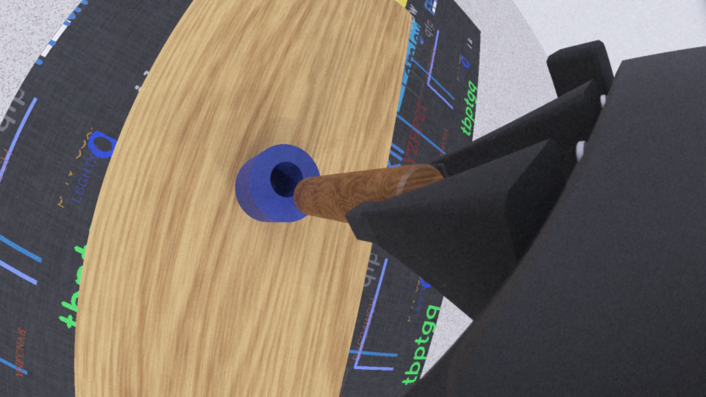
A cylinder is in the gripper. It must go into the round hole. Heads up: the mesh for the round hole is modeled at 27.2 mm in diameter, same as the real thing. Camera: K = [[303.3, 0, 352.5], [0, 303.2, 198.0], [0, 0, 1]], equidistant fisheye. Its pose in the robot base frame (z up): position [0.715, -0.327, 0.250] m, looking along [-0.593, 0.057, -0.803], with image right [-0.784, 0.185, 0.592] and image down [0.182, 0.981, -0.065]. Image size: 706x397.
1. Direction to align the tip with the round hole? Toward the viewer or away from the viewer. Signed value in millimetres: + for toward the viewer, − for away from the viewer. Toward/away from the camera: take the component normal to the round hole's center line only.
6

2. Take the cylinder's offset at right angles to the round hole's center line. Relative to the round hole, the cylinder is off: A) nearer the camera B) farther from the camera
B

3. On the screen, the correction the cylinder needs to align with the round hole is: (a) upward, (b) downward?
(a) upward

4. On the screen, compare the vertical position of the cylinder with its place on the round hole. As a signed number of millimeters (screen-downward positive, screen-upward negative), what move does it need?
-16 mm

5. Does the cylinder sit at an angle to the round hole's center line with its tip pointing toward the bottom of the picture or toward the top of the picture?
Up

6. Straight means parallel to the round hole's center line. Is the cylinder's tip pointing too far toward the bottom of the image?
No

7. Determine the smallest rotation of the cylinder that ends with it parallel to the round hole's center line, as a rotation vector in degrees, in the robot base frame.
[3, -9, 0]

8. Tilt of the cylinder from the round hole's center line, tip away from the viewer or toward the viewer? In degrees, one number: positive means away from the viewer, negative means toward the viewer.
9

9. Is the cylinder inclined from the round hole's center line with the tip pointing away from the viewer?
Yes

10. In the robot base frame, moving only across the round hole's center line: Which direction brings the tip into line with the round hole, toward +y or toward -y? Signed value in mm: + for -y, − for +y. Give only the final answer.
15

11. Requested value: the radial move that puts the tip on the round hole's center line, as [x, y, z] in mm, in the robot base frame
[6.2, -15.4, 0.0]

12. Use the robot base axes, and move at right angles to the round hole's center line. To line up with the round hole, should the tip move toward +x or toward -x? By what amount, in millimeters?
+x, 6 mm

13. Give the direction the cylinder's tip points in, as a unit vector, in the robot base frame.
[-0.15, -0.06, -0.99]

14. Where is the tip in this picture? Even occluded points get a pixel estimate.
[311, 196]

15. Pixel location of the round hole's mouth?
[287, 179]

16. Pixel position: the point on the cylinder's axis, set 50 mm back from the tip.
[342, 197]

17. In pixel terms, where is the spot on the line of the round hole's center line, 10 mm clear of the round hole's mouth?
[292, 177]

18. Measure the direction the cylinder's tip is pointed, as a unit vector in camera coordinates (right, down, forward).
[-0.47, -0.02, 0.88]

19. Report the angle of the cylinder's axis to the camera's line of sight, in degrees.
20°

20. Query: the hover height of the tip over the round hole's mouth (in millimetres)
21 mm

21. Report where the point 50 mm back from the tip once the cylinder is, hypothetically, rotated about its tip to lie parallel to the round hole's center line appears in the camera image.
[353, 189]

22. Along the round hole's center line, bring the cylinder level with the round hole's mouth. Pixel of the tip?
[298, 198]
